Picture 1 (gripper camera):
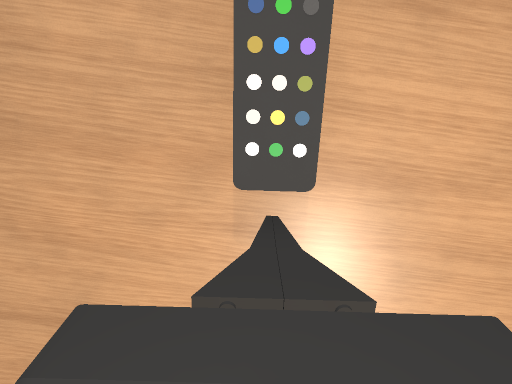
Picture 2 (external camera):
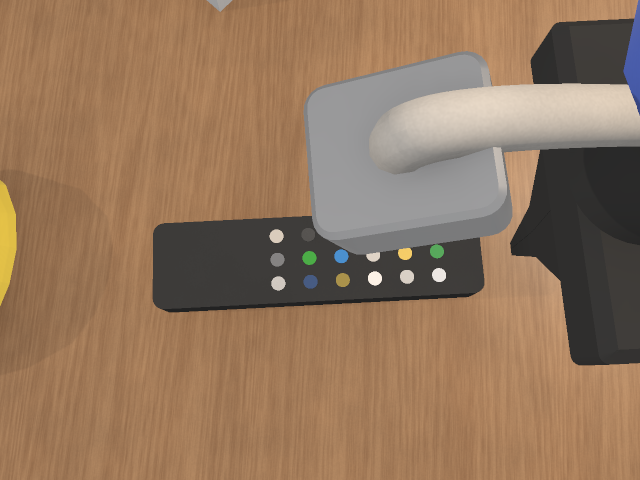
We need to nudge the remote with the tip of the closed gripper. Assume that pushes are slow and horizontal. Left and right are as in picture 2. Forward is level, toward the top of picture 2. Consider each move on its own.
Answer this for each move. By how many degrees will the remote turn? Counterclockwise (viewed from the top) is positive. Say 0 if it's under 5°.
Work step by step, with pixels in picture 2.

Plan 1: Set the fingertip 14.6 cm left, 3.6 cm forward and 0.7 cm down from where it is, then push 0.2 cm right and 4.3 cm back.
Center of mass: (317, 260)
Path: (237, 184) to (239, 263)
Looking along the push, its line passes 4.0 cm right of the center of mass.
Pushing on the right turns it counterclockwise.
Answer: 15

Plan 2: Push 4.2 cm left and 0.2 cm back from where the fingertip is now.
Center of mass: (317, 260)
Path: (520, 249) to (439, 253)
The line of the push goes through the center of mass.
That leaves almost no lever to turn it.
Answer: 0

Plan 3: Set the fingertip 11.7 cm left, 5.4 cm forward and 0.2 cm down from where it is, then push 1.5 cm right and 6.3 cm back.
Center of mass: (317, 260)
Path: (292, 150) to (320, 266)
Looking along the push, its line passes 0.1 cm left of the center of mass.
That leaves almost no lever to turn it.
Answer: 0

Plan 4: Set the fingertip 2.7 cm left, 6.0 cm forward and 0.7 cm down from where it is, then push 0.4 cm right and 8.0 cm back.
Center of mass: (317, 260)
Path: (458, 143) to (474, 291)
Looking along the push, its line passes 8.0 cm left of the center of mass.
Pushing on the left turns it clockwise.
Answer: -23

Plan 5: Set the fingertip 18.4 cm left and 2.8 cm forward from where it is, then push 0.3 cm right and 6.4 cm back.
Center of mass: (317, 260)
Path: (161, 196) to (161, 320)
Looking along the push, its line passes 7.9 cm right of the center of mass.
Pushing on the right turns it counterclockwise.
Answer: 26

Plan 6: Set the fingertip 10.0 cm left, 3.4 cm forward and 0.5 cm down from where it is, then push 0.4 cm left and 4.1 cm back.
Center of mass: (317, 260)
Path: (324, 188) to (316, 264)
The line of the push goes through the center of mass.
That leaves almost no lever to turn it.
Answer: 0
